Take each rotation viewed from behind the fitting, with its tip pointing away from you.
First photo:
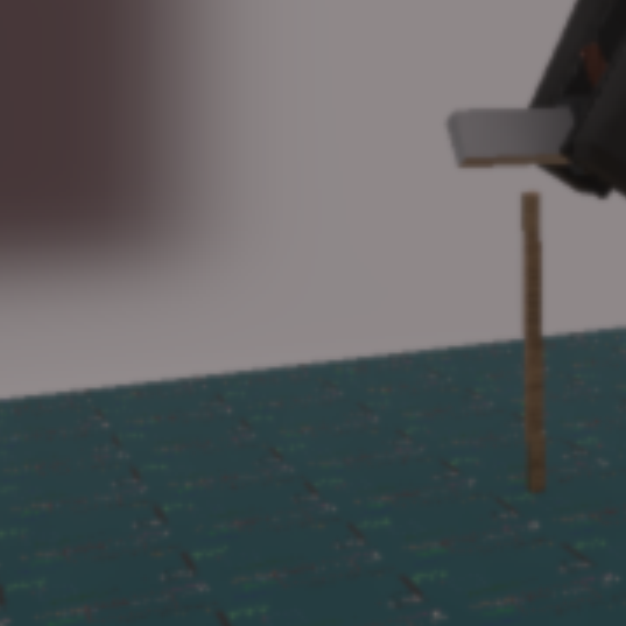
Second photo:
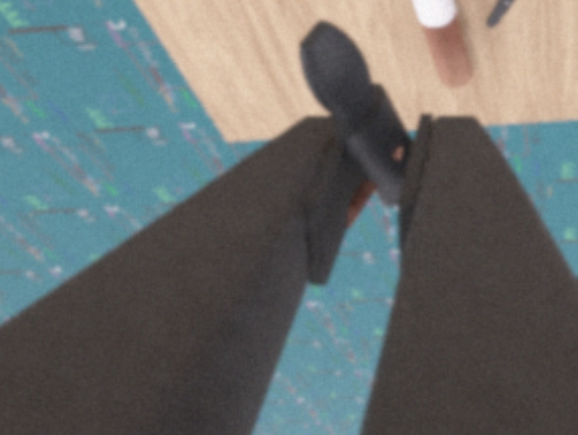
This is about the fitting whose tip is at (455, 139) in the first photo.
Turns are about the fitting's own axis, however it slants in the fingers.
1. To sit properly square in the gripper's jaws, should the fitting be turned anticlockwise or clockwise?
Anticlockwise
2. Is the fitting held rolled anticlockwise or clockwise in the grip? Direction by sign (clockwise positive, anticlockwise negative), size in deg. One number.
30
